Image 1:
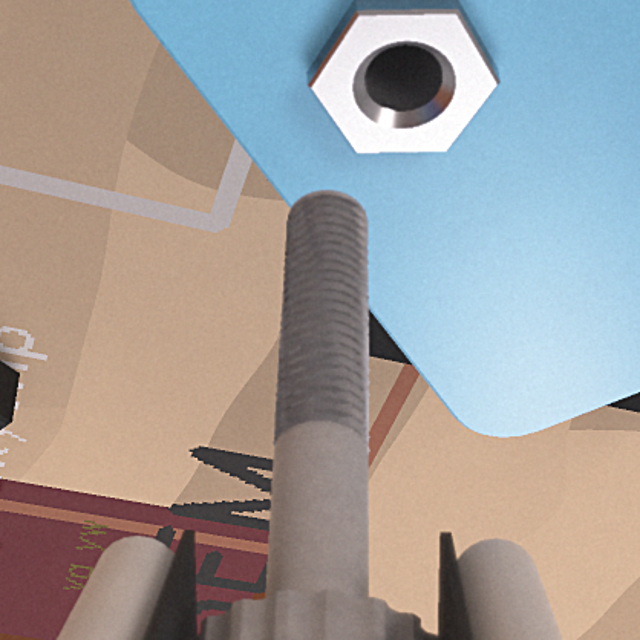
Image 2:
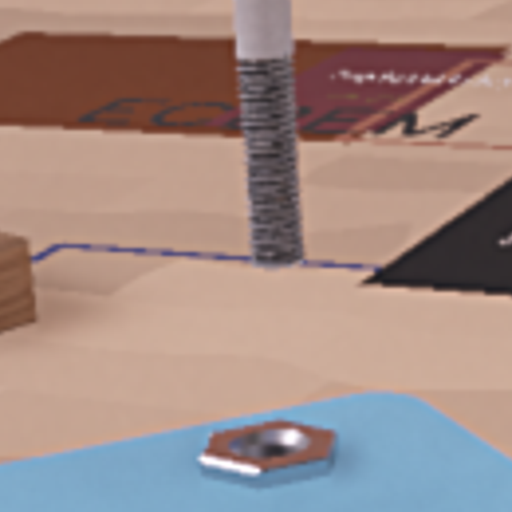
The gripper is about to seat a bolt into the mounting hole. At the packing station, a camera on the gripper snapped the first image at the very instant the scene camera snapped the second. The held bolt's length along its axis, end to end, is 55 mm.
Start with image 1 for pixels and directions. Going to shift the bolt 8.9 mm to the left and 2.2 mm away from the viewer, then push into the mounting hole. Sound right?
No. That move goes the wrong way. Tilt the bolt's back end 2.8° to the right, pivoting on its tip. Shift the bolt 8.9 mm to the right and 2.2 mm away from the viewer. Then guide it straight in.
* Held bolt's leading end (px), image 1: (327,219)
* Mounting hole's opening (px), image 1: (404,86)
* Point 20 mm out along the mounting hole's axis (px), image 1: (418,205)
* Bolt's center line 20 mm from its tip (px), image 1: (323,370)
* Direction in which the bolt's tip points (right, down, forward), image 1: [0.01, -0.75, 0.66]
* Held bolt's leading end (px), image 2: (277,262)
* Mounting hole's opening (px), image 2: (269,443)
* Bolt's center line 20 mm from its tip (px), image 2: (269,121)
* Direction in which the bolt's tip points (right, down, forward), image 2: [0.08, 0.95, 0.31]
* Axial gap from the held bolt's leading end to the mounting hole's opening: 23.7 mm
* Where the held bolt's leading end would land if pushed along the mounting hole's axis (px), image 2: (287,421)
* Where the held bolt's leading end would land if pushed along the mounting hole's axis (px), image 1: (320,76)
